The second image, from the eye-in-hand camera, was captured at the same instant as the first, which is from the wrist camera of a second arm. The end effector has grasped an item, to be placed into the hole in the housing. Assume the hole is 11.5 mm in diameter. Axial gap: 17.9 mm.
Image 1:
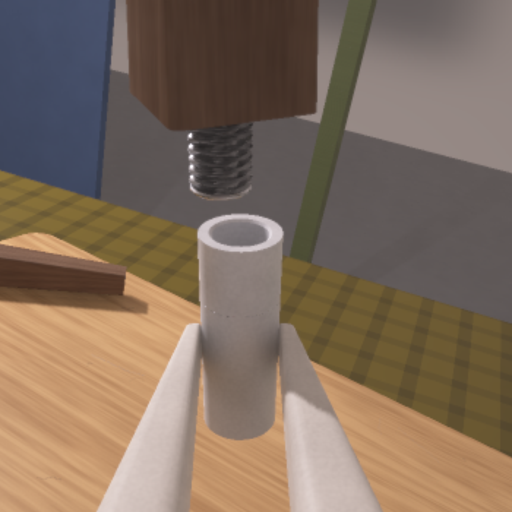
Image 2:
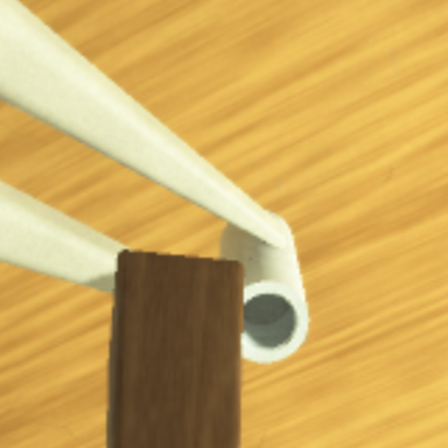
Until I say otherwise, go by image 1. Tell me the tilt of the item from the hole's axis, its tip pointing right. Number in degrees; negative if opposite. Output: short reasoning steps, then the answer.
Tip at (220, 188)
20 mm back along its center line: (218, 52)
If it were straight, that would be at (218, 52)
The difference has a component of 0.0 px left
At about 7.18 px/mm, that's 0.0 / 7.18 = 0.0 mm
Its back end leans asin(0.0 / 20) = 0° that way
So: 0
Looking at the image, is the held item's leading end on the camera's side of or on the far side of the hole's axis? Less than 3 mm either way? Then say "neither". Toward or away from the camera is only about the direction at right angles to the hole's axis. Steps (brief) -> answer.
Image 1: tip at (220, 188), hole at (240, 232)
Image 2: tip at (175, 289), hole at (266, 322)
Let g be the gap along the axis, d the offset away from image 1's camera, and s the offset to the right in image 1
s ≈ -3.4 mm
In image 1 it looks 6.7 mm out along the axis: 0.9 g + 0.44 d + 0.01 s = 6.7
In image 2 it looks -15.4 mm across the axis (right is positive): 0.8 d - 0.6 s = -15.4
Solving: g = 18.1 mm, d = -21.8 mm
So: camera's side
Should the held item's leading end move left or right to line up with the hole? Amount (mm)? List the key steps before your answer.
Tip at (220, 188), hole at (240, 232)
Gap along the axis ≈ 17.9 mm
Pushed straight in, it lands at (222, 288)
Its miss has a component of 18.4 px left
Scale that way ≈ 5.45 px/mm
Offset = 18.4 / 5.45 = 3.4 mm
So: right, 3.4 mm
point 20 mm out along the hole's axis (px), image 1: (240, 130)
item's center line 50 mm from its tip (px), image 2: (172, 405)
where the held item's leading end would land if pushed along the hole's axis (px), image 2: (176, 257)
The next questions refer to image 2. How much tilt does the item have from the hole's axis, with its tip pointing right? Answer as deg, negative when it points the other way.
0
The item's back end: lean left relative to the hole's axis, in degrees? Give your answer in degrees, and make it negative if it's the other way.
0
